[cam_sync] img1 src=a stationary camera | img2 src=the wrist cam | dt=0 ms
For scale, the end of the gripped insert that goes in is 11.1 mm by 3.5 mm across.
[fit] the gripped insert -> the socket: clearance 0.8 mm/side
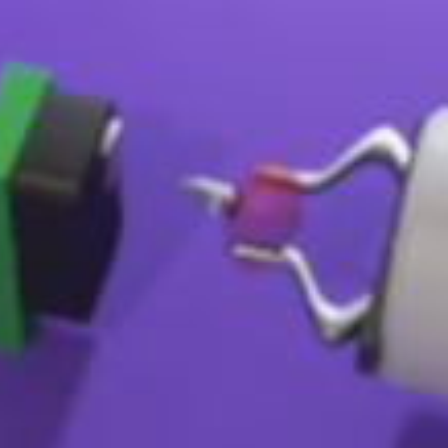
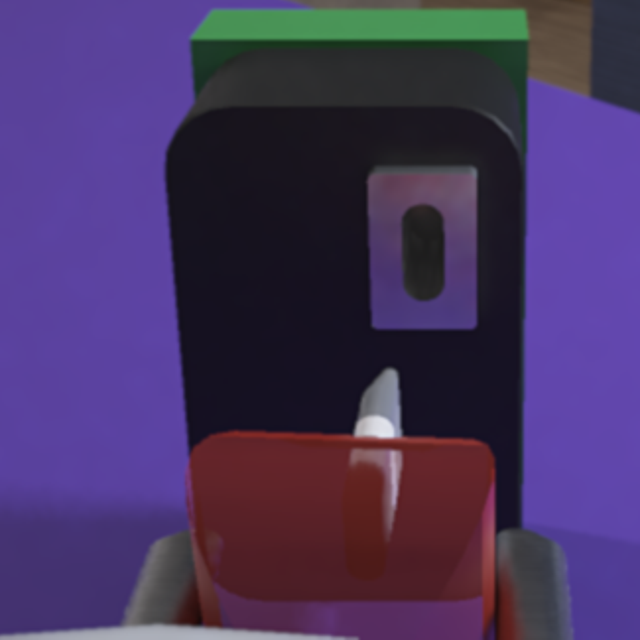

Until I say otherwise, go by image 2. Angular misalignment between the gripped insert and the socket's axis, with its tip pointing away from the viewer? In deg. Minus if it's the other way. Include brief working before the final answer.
Tip at (390, 387)
20 mm back along its center line: (362, 542)
If it were straight, that would be at (373, 519)
The difference has a component of 26.1 px away from the viewer
At about 9.75 px/mm, that's 26.1 / 9.75 = 2.7 mm
Its tail end leans asin(2.7 / 20) = 8° that way, so its tip points toward the viewer
Answer: -8

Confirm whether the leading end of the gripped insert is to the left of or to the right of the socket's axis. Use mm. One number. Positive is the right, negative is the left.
-1.9

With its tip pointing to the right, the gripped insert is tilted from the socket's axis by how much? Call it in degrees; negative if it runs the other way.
2

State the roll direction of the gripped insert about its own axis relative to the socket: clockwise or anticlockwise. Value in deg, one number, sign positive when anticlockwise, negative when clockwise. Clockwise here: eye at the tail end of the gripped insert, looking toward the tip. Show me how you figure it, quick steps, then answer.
Across its tip, its midline runs from (383, 387) to (397, 387)
Matched to the socket, that would run from (383, 387) to (397, 387)
So it's rolled about 0°
Answer: 0

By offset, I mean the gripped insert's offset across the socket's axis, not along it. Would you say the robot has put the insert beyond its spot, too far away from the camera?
Yes

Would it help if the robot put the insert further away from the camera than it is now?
No
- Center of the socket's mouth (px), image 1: (114, 158)
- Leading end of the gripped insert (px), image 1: (181, 186)
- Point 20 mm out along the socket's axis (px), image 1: (177, 171)
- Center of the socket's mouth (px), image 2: (423, 253)
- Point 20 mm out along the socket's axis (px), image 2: (414, 343)
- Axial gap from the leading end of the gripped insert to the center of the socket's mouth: 21.9 mm
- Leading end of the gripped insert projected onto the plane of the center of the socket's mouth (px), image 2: (403, 283)
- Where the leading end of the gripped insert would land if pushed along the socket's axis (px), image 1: (113, 172)

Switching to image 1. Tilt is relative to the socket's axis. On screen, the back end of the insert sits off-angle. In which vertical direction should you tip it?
Up

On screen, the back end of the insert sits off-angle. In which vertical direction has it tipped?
Down
